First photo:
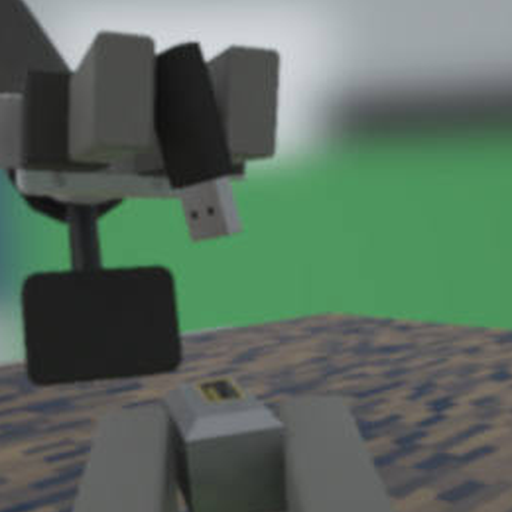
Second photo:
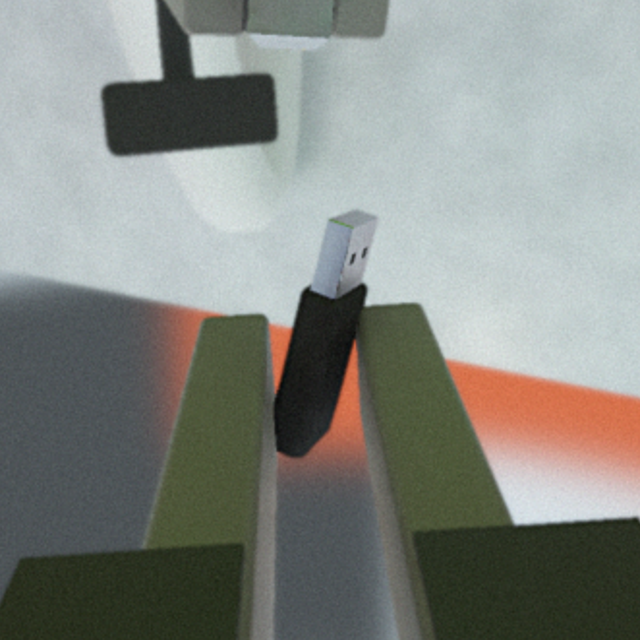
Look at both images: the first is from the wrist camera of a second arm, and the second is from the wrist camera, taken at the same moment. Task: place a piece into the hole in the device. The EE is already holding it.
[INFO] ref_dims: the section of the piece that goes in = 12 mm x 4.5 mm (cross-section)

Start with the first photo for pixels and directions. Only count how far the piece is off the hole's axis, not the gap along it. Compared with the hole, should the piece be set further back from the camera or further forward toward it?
Further forward
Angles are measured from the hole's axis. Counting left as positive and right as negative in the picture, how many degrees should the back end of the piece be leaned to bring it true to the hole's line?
-9°
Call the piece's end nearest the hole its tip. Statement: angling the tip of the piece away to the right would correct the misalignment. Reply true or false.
false
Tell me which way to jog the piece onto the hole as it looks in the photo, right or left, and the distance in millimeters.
Left, 2.4 millimeters
